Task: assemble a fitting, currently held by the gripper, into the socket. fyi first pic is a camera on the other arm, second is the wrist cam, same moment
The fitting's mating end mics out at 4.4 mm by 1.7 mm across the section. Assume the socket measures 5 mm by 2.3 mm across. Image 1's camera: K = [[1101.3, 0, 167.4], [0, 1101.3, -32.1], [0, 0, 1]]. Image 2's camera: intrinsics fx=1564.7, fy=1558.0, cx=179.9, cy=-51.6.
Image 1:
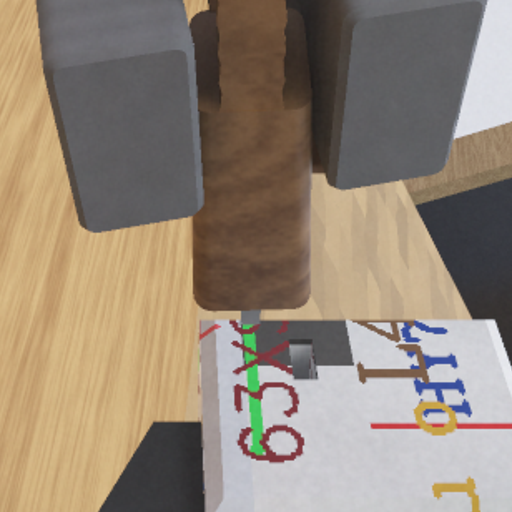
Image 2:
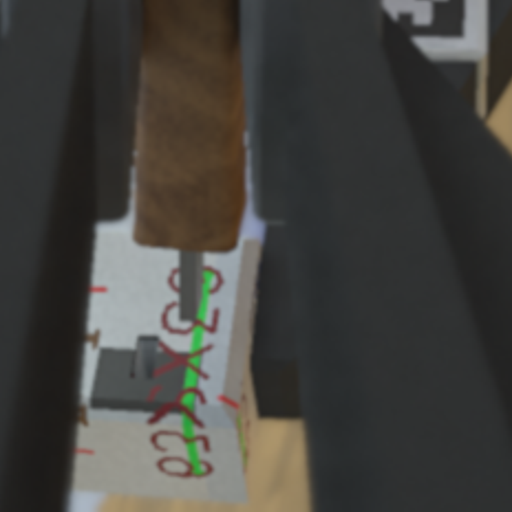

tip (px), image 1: (249, 302)
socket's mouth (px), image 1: (303, 358)
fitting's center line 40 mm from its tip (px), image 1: (248, 31)
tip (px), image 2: (191, 309)
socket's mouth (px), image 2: (145, 356)
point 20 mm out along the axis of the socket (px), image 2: (117, 233)
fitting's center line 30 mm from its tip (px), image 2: (192, 26)
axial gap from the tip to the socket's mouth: 8 mm
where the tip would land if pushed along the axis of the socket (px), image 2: (199, 354)
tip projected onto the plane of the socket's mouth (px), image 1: (246, 363)
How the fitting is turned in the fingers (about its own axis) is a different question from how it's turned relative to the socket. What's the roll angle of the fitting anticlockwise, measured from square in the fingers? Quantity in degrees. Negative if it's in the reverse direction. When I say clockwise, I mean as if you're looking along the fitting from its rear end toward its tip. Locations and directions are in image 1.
-9
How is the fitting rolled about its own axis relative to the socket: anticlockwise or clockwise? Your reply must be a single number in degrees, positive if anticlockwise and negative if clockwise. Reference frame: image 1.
-1
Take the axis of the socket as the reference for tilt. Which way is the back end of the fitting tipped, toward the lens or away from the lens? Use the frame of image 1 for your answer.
Toward the lens
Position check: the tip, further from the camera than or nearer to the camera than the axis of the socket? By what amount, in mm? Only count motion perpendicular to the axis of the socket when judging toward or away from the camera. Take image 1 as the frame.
nearer, 1 mm
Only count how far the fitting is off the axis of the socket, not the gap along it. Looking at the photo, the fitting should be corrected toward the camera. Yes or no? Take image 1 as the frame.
No
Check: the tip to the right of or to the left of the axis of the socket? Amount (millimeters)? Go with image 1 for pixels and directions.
left, 5 mm
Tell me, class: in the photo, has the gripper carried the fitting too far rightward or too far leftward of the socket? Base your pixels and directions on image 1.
It has carried it too far leftward.
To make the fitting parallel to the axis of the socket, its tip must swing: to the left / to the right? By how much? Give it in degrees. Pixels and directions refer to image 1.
left, 1°
